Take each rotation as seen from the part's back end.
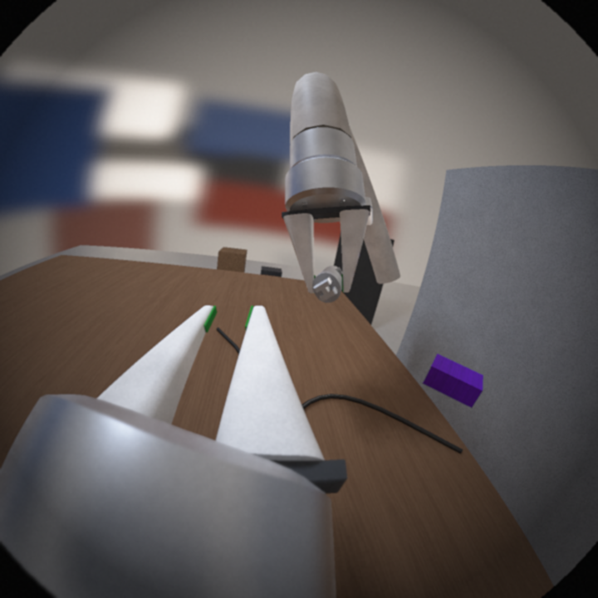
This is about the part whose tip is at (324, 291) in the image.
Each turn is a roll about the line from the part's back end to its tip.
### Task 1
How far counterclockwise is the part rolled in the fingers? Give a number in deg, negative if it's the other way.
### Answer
-28
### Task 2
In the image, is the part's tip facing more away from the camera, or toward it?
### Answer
toward
